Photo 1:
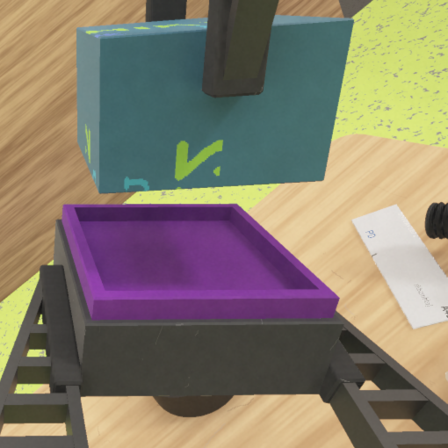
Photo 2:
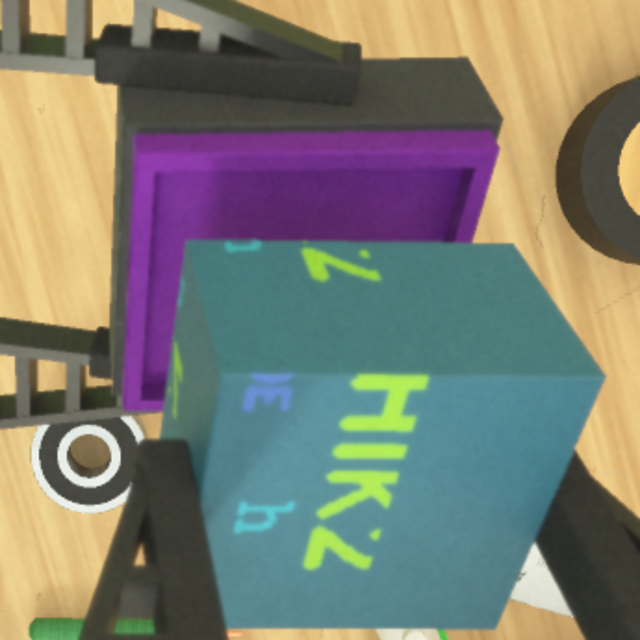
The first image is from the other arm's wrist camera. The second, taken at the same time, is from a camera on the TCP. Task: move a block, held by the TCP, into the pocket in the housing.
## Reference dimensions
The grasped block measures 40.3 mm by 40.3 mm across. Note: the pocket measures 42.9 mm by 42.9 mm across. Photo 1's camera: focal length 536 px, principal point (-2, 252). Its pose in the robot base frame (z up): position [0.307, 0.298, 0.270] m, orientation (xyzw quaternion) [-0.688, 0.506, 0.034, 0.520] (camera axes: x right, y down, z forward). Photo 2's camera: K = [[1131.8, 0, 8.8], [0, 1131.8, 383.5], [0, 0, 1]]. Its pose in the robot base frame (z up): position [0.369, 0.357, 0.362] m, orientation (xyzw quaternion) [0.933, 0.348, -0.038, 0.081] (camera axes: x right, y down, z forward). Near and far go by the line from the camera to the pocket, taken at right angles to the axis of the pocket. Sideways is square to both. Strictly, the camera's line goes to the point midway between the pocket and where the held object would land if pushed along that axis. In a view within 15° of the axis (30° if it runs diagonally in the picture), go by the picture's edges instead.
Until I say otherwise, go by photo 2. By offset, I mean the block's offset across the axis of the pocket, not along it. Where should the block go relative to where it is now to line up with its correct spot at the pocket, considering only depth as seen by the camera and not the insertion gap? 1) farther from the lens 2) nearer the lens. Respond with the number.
1

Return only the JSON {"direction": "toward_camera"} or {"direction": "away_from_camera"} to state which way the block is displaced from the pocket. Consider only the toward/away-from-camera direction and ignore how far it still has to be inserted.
{"direction": "toward_camera"}

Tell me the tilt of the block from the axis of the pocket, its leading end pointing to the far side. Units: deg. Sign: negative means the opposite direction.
3

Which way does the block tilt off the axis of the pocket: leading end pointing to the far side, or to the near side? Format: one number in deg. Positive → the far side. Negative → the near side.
3

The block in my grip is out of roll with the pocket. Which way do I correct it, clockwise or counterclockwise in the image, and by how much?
Counterclockwise, by 3°.

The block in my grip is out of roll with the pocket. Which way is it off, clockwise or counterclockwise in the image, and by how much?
Clockwise, by 3°.

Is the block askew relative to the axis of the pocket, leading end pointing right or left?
left

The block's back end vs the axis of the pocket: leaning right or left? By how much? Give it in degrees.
right, 4°

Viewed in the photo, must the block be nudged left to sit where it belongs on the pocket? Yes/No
Yes

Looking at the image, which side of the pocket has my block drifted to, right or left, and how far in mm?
Right, 0.9 mm

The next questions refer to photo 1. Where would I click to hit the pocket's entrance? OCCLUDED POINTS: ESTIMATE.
(178, 242)

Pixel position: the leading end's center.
(179, 159)

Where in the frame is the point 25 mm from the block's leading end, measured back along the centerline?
(188, 35)

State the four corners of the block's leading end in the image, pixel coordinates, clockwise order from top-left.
(77, 143), (240, 132), (323, 181), (98, 194)

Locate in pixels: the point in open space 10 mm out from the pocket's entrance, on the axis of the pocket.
(185, 202)

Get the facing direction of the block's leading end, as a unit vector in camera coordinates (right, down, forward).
[0.07, 0.91, 0.42]

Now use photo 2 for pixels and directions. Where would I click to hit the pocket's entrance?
(292, 294)

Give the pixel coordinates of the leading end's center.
(318, 371)

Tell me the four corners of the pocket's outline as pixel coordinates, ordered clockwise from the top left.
(154, 171), (475, 167), (409, 400), (140, 400)

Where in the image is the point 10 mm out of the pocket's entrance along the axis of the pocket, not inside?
(303, 338)

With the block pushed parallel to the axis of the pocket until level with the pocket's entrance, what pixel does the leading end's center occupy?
(295, 279)

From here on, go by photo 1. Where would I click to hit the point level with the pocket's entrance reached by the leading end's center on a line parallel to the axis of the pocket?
(166, 242)

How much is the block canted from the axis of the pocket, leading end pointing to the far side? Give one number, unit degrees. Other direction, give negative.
-1

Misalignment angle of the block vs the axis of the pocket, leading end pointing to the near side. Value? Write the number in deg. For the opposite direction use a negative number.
1
